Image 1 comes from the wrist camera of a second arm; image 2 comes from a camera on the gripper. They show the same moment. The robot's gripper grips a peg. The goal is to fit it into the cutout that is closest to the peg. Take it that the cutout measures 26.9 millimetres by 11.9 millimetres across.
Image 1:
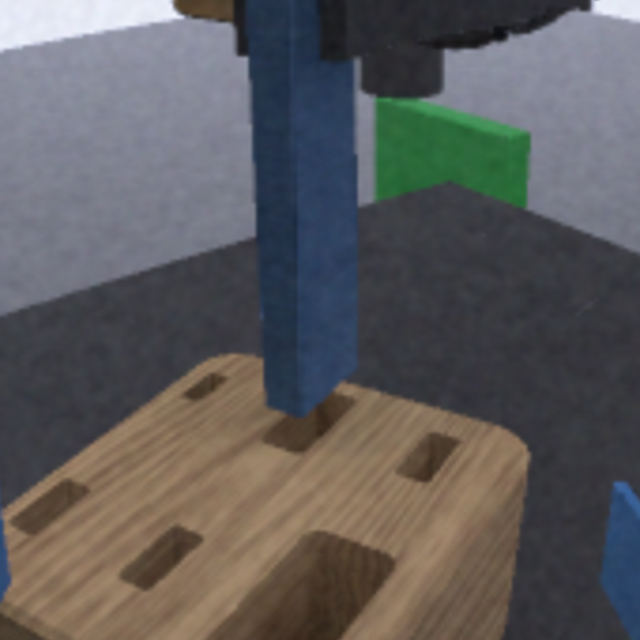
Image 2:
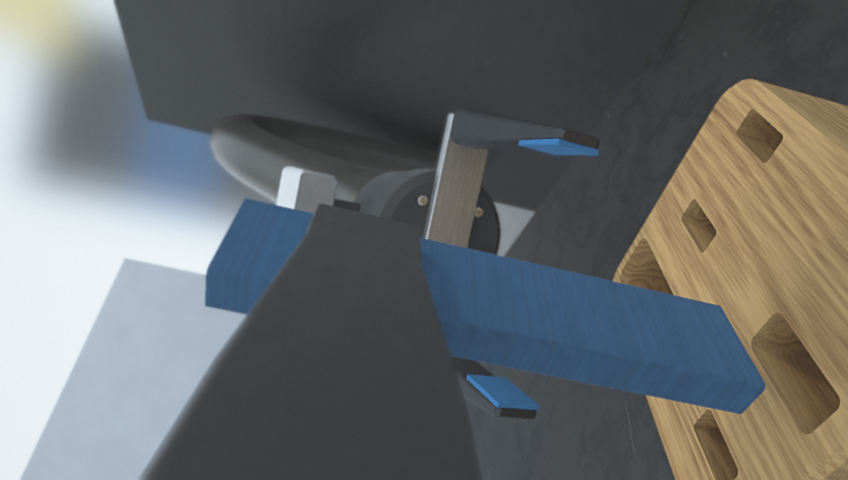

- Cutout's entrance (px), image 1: [310, 419]
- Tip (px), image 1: [312, 386]
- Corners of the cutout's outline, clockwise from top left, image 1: [257, 441], [317, 387], [359, 399], [301, 456]
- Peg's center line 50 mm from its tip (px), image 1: [307, 172]
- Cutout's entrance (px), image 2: [790, 369]
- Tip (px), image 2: [728, 356]
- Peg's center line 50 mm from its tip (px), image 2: [518, 311]
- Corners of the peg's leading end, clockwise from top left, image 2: [719, 303], [767, 387], [739, 416], [696, 331]
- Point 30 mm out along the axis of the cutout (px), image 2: [666, 343]
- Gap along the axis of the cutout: 11.9 mm
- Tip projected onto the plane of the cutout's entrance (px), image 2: [775, 366]
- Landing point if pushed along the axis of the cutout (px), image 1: [313, 430]
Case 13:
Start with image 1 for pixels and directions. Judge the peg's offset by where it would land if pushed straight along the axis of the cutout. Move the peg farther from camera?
Yes
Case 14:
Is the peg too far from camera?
No
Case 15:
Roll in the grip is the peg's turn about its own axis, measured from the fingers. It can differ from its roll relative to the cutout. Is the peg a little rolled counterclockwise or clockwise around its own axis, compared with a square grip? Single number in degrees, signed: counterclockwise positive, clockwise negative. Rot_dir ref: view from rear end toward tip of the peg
-6.6
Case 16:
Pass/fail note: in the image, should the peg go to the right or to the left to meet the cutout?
To the left
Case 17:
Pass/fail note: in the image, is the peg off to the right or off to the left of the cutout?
Off to the right
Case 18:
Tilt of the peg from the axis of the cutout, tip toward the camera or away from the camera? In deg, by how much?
Away, 0.1°
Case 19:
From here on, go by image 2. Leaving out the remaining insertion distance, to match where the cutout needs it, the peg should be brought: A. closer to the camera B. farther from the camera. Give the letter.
A
